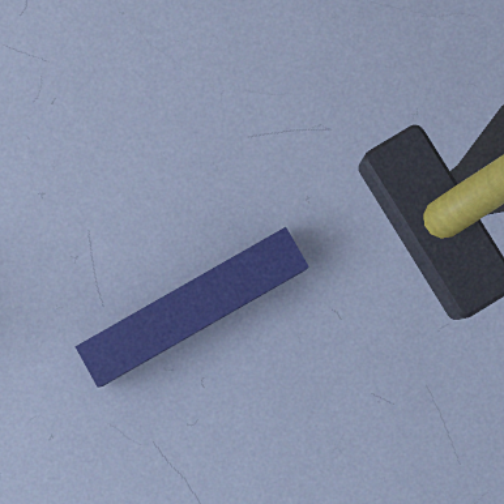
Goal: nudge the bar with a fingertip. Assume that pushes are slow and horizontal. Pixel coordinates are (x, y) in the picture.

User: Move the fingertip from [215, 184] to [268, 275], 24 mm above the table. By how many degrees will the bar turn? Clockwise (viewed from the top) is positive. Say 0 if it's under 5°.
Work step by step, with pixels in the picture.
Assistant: In the picture, it goes mostly down.
The center of mass is at [193, 307].
The push's line passes right of the center of mass.
Pushing down, right of the center of mass, turns it clockwise.
Answer: 22
